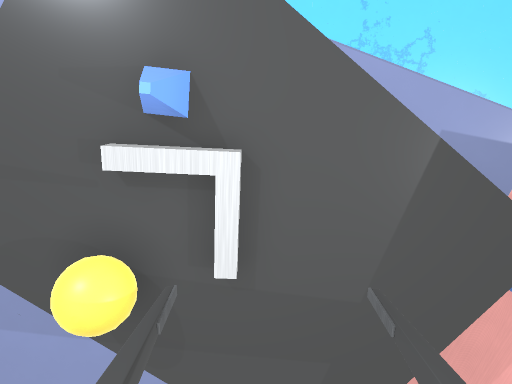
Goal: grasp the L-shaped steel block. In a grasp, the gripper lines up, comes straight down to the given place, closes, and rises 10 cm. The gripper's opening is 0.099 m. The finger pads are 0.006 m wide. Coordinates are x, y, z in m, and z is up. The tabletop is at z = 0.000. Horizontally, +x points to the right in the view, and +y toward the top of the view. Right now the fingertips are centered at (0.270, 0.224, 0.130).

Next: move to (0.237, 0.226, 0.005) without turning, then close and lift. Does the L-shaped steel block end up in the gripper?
Yes.

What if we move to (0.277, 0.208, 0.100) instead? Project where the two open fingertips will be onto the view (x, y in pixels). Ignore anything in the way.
(201, 285) and (359, 287)

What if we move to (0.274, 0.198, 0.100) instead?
(197, 300) and (353, 301)

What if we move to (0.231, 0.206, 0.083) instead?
(137, 274) and (283, 276)

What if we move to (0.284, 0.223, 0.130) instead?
(204, 292) and (393, 294)

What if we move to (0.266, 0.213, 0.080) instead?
(190, 262) and (334, 264)

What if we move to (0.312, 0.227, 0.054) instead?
(256, 230) and (387, 231)
